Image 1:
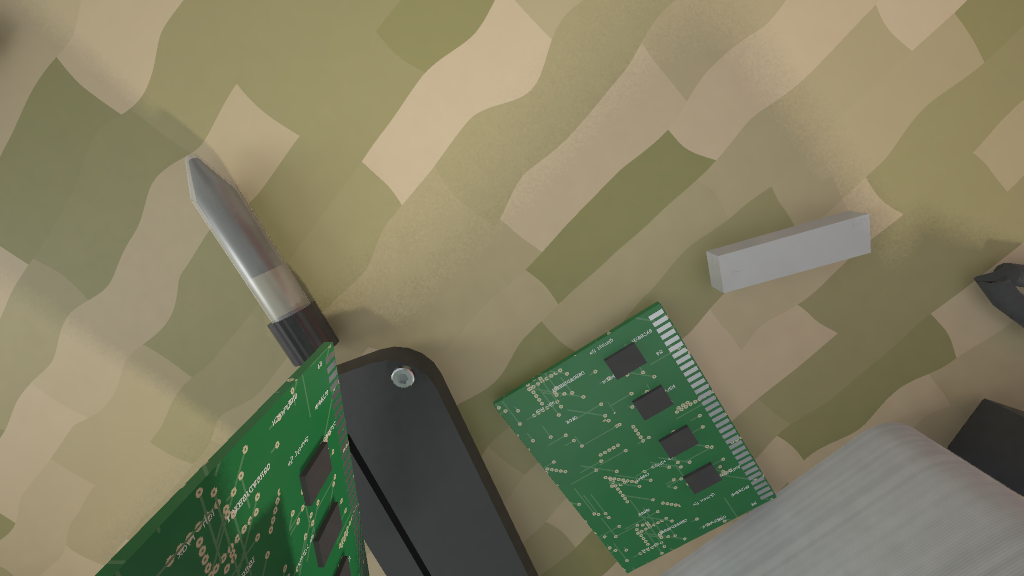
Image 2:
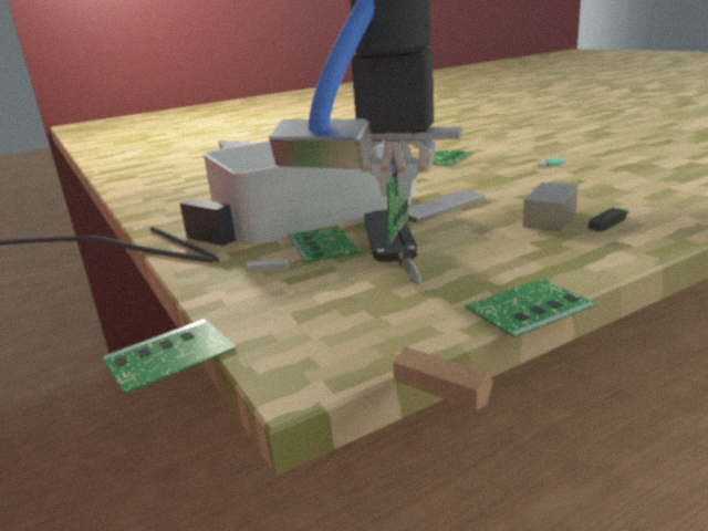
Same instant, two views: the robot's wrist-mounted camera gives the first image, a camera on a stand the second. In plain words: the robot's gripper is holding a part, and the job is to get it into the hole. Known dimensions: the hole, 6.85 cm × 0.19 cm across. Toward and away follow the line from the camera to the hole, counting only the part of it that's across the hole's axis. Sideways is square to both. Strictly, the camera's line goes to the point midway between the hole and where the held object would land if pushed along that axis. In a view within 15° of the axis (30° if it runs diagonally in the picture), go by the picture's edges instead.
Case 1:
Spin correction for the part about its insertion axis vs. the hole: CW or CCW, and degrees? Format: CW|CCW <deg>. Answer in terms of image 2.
CCW 21
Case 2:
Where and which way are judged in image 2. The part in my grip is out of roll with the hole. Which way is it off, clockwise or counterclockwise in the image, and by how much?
Clockwise, by 21°.
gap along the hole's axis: 10.2 mm
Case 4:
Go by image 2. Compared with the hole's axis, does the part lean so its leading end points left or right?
left
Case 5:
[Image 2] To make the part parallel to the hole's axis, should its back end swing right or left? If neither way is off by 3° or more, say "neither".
neither
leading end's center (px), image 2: (398, 230)
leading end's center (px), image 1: (351, 482)
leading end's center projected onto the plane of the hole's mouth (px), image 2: (399, 242)
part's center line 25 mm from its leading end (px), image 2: (398, 201)
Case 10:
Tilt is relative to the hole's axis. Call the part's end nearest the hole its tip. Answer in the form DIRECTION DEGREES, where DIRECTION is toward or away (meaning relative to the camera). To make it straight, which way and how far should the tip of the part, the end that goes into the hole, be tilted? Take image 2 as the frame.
away 2
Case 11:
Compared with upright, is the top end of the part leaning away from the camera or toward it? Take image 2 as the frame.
away
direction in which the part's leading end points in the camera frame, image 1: [0.00, -0.32, 0.95]
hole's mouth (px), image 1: (405, 538)
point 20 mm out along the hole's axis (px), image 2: (396, 208)
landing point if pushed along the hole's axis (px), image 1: (366, 451)
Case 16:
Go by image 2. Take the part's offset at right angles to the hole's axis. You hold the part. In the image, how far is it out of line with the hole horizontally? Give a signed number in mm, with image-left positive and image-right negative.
-0.8 mm
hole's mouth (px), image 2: (397, 230)
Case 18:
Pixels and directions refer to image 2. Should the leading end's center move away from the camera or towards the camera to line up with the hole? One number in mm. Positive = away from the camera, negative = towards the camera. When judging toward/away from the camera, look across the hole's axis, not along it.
28.3
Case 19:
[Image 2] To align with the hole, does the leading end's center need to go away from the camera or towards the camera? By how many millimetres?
away, 28.3 mm
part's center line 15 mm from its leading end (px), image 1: (321, 545)
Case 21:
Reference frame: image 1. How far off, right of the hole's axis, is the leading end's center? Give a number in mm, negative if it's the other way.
-16.5
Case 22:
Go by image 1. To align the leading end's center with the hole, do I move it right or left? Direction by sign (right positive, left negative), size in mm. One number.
16.5
